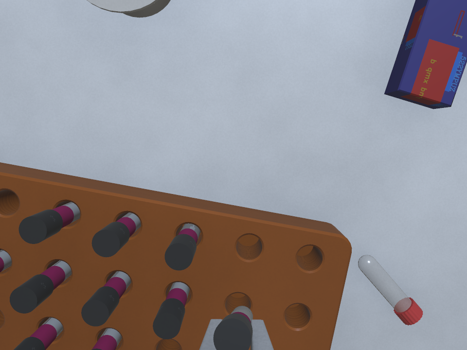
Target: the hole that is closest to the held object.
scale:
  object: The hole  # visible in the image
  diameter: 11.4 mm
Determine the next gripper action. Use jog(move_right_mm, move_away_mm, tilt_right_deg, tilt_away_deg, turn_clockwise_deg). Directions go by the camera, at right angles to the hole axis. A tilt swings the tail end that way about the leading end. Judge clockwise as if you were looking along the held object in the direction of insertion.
jog(-1.7, 4.3, 3, 19, 0)
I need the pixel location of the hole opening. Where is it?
[238, 306]
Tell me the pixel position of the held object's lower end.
[242, 317]
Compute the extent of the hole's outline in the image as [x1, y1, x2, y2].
[225, 293, 250, 318]
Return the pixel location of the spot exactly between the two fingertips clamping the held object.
[236, 327]
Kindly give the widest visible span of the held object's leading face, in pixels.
21 px
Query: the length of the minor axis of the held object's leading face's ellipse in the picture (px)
19 px
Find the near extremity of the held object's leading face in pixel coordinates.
[242, 306]
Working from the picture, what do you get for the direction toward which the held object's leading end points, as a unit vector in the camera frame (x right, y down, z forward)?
[0.07, 0.23, 0.97]
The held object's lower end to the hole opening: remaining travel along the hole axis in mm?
19.7 mm
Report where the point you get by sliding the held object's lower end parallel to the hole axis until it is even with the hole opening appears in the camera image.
[241, 296]
